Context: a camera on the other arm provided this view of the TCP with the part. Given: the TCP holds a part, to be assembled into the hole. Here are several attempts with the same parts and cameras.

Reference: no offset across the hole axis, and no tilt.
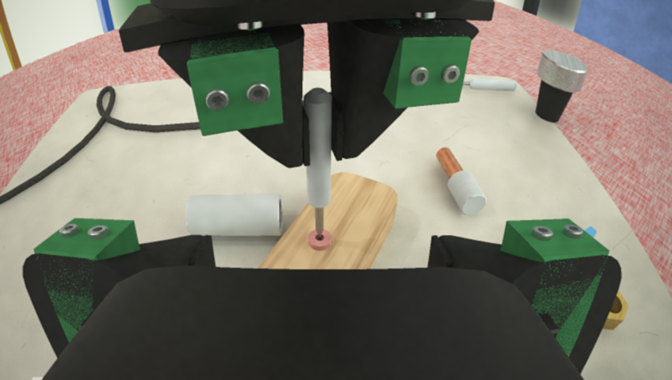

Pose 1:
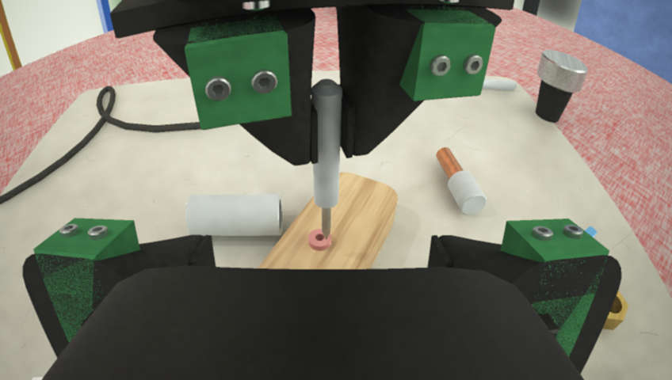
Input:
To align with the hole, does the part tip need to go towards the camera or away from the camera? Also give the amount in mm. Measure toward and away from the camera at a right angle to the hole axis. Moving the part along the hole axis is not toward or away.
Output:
away, 5.5 mm

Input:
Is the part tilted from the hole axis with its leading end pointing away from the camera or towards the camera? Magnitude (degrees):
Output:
0.0°

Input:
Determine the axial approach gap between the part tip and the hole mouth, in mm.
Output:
5.5 mm

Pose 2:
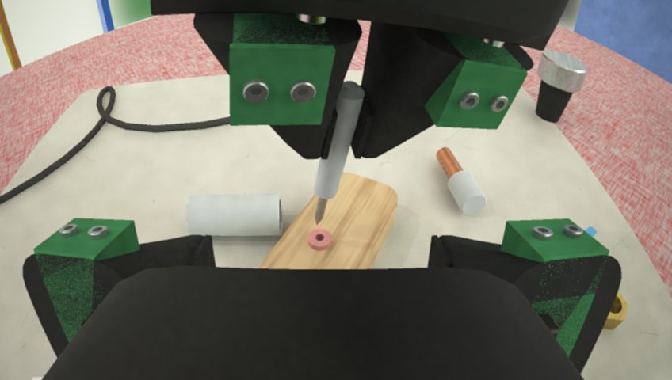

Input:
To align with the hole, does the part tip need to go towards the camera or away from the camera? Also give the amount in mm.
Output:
towards, 1.2 mm

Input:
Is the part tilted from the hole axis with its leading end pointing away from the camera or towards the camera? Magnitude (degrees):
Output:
away, 6.8°

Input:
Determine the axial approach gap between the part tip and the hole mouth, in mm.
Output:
5.9 mm

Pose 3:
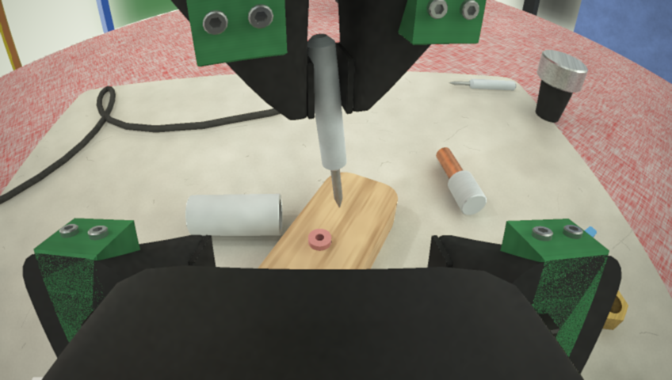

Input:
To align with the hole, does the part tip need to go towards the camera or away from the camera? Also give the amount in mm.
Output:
towards, 0.5 mm

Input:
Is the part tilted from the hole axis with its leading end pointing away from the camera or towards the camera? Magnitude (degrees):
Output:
towards, 1.4°

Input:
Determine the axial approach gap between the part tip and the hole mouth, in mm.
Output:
15.4 mm

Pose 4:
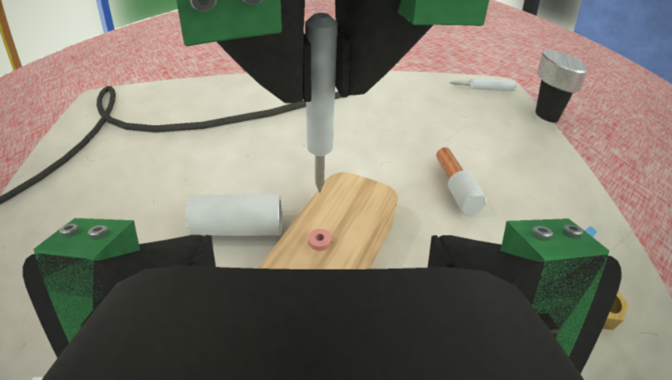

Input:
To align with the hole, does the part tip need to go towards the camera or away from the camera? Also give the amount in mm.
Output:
towards, 0.9 mm

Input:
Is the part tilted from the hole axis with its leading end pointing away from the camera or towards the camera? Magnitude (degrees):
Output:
away, 2.9°

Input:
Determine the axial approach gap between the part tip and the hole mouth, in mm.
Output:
22.0 mm

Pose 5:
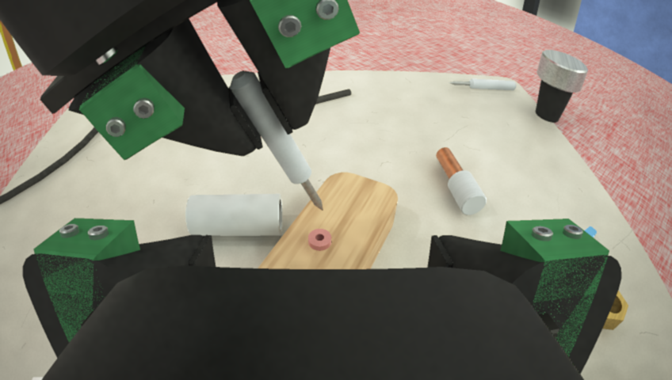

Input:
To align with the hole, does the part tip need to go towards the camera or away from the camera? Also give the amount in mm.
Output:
towards, 4.5 mm

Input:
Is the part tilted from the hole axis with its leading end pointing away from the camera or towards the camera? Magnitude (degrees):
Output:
away, 4.5°

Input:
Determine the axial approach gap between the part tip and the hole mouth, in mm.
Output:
9.9 mm
